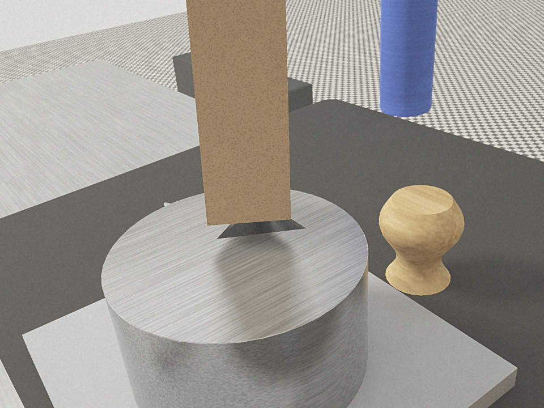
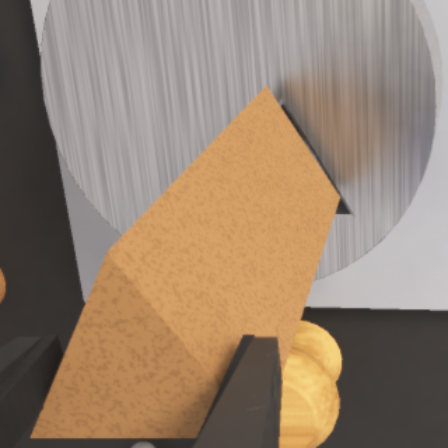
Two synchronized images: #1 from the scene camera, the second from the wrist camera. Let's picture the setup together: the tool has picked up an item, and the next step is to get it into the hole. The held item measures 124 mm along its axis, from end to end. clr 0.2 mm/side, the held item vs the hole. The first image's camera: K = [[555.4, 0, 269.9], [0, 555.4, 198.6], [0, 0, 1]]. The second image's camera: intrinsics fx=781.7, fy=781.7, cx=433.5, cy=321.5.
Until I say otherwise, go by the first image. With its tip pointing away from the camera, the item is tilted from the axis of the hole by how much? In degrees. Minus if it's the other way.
-4
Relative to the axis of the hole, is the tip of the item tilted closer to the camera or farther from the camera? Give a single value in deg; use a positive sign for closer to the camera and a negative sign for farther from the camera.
+4
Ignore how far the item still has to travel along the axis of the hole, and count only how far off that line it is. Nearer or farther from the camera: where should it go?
farther
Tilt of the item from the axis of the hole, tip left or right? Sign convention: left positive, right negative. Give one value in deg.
+3
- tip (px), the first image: (247, 211)
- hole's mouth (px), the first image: (259, 220)
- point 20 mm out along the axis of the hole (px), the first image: (255, 184)
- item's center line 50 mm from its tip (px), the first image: (241, 110)
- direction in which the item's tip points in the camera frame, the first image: [0.04, 0.91, 0.42]
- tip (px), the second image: (273, 161)
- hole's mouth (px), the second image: (286, 178)
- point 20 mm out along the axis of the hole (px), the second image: (272, 193)
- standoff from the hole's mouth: 8.4 mm
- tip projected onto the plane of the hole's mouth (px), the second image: (280, 156)
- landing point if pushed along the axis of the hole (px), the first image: (249, 226)
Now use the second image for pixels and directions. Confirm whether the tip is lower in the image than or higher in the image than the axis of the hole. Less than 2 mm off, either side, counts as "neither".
higher
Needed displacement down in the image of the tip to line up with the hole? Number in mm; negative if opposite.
+7.0
